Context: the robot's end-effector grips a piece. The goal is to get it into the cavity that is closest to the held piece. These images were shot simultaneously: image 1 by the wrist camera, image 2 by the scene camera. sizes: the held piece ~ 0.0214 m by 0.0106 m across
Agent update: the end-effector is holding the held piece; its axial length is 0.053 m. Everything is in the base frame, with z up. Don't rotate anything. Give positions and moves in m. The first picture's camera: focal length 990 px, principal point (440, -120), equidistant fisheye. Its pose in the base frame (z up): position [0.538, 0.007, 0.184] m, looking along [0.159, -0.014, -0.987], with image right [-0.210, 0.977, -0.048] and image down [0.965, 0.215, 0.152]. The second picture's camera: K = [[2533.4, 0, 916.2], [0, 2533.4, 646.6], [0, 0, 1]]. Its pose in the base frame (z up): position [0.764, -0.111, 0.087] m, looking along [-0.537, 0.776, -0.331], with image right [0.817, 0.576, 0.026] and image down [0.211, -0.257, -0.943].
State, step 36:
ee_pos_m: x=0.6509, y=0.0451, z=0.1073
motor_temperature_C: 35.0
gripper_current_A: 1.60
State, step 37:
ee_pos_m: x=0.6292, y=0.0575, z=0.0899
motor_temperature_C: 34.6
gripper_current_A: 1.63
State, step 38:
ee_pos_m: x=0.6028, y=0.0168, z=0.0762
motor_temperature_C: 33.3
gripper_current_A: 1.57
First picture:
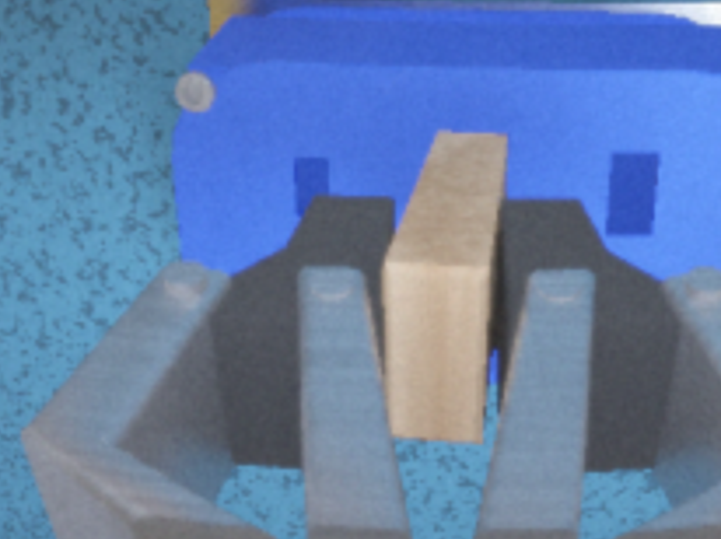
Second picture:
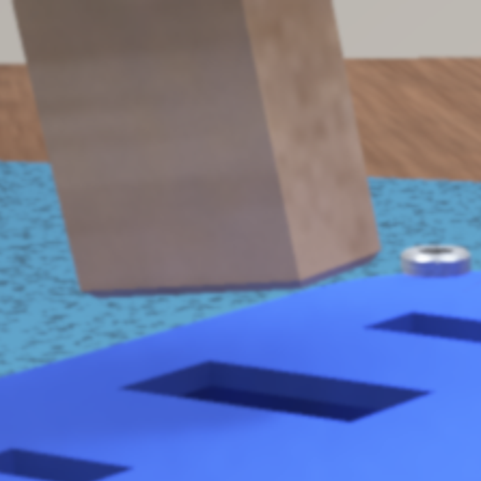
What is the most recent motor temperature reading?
33.3 C

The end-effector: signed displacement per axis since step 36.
x=-0.0481, y=-0.0283, z=-0.0311

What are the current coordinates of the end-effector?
x=0.6028, y=0.0168, z=0.0762

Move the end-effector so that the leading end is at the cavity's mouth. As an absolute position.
x=0.6063, y=0.0175, z=0.0678
